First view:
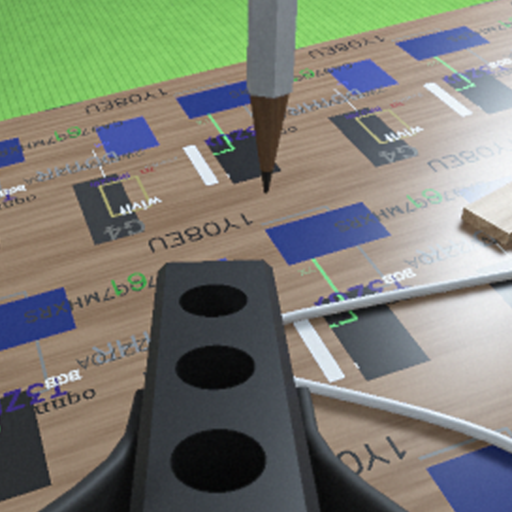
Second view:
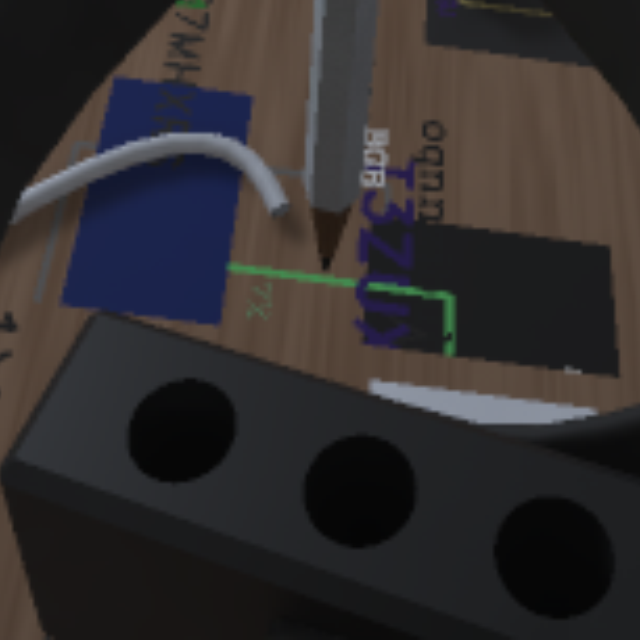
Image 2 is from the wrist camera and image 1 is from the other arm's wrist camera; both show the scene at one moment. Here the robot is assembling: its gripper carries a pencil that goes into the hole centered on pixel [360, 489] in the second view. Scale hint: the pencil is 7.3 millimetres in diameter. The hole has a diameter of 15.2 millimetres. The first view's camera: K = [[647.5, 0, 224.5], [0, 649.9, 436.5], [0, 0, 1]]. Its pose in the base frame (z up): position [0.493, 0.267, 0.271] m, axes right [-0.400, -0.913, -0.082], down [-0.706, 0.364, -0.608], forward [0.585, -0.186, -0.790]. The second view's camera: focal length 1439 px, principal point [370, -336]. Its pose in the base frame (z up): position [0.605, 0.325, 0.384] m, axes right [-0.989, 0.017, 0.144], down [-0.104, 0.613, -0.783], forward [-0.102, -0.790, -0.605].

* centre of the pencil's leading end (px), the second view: [325, 270]
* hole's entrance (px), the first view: [215, 366]
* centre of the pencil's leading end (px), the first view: [266, 192]
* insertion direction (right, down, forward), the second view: [0.04, 0.87, 0.49]
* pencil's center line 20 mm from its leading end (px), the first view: [270, 59]
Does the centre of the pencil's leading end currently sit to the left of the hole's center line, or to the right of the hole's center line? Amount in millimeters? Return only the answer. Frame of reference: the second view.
left, 2.3 mm
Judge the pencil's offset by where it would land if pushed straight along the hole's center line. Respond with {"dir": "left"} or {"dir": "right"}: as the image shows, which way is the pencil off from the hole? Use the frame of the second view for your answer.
{"dir": "left"}
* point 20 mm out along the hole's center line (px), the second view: [353, 397]
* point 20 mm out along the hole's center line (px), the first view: [212, 267]
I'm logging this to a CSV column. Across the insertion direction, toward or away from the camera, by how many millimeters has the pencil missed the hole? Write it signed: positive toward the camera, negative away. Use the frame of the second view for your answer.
-11.5
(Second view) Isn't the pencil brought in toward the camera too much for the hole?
No
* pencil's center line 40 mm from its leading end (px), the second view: [342, 52]
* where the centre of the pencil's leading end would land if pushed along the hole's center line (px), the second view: [336, 410]
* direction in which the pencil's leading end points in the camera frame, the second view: [-0.06, 0.85, 0.52]
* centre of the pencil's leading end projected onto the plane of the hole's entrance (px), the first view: [262, 345]
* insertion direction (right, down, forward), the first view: [0.02, 0.77, 0.64]
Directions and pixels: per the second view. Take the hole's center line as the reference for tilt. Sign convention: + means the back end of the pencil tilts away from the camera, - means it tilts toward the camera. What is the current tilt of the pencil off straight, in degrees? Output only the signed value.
-2.6
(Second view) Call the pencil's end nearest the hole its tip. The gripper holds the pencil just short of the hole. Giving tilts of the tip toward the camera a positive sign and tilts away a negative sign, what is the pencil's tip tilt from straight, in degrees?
-2.6°
